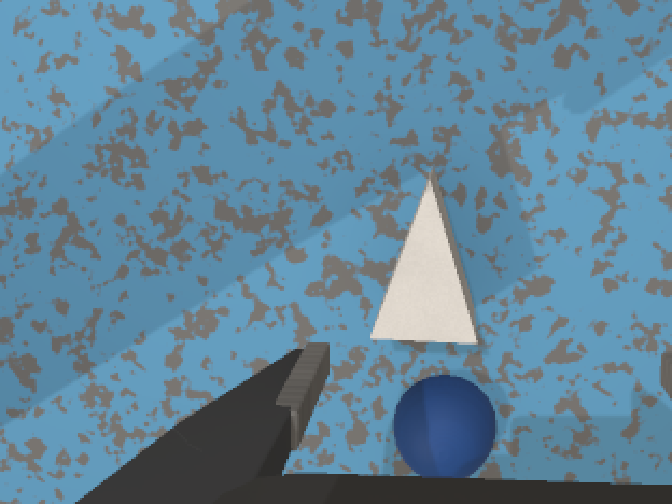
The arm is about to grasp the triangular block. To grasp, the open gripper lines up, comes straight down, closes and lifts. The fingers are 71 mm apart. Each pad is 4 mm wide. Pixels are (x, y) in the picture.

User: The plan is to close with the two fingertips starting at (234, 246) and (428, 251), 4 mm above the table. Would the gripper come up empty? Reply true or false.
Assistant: true
